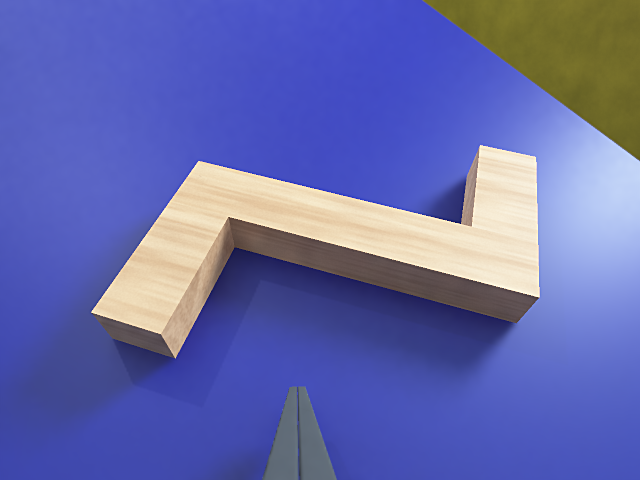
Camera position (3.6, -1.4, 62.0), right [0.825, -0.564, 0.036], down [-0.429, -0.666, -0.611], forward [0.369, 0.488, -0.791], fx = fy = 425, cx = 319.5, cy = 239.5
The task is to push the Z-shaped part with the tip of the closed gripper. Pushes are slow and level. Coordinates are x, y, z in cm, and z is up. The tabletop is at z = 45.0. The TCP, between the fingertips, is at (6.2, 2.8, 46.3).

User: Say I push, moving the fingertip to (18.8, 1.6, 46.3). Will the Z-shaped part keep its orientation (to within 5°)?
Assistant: No.

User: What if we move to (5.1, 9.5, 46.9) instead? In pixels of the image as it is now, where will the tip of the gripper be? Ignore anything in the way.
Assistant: (189, 271)
